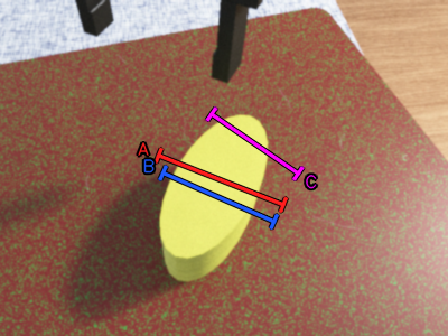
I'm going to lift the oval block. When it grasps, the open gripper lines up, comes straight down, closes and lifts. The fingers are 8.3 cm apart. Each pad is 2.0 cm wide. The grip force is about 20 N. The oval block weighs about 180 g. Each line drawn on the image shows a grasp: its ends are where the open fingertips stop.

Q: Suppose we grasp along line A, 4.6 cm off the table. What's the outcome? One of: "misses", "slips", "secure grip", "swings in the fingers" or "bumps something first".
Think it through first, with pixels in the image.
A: Open fingertips: [158, 155] and [283, 204]
Way in: clear.
Between the pads: nothing. They close 0.5 cm short of it.
Answer: misses
